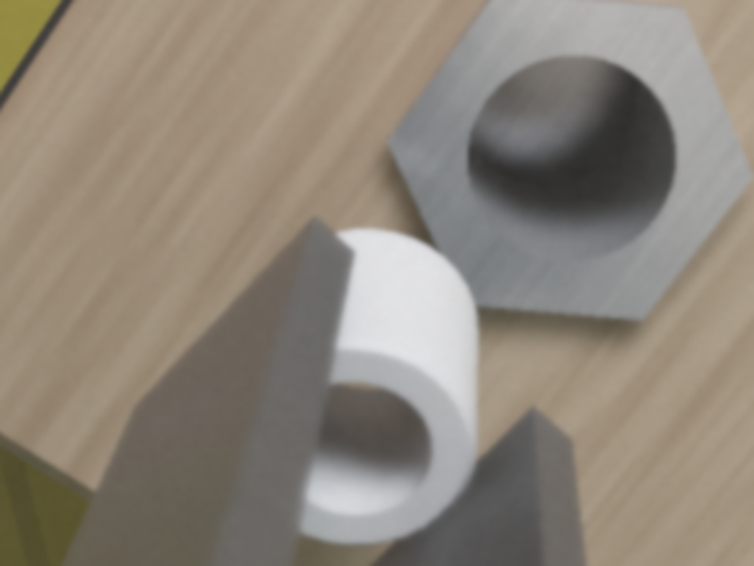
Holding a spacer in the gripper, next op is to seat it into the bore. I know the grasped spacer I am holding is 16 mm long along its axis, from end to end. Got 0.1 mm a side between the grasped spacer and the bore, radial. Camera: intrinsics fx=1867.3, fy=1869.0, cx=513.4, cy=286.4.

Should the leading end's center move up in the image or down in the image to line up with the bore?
up
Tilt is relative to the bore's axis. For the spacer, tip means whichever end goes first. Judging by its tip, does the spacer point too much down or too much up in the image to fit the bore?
up
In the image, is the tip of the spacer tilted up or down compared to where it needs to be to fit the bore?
up
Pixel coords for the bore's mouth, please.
x=572, y=160
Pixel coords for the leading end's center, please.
x=368, y=328
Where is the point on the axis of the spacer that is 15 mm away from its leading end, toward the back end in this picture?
x=355, y=438
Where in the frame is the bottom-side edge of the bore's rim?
x=571, y=261
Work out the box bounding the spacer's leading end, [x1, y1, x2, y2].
[259, 230, 476, 421]
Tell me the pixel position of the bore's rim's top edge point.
x=573, y=55
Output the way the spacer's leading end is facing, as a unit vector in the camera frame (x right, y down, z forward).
[-0.01, -0.46, 0.89]
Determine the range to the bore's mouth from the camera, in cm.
14.3 cm
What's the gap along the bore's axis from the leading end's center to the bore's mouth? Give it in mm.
Can't tell exactly from nearly end-on: probably 0 to 14 mm. A look from the side would settle it.
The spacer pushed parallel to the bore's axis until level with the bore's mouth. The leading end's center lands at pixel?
x=369, y=292
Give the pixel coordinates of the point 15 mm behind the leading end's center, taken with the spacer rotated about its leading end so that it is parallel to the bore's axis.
x=365, y=398
